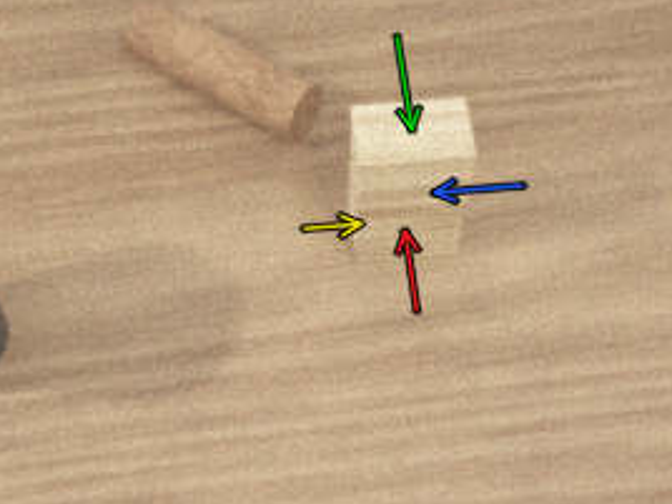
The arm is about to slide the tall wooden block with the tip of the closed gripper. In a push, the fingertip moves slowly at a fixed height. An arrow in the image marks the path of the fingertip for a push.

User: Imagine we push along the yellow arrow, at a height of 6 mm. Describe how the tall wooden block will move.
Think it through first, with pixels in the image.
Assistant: The push goes from [303, 228] to [360, 224].
In the image, it goes mostly right.
The center of mass is at [407, 184]. Projected to the push's height, it's at [403, 222].
The push's line passes through the center of mass.
Pushing right, through the center of mass, slides it with almost no turn.
Answer: It slides along with almost no turn.
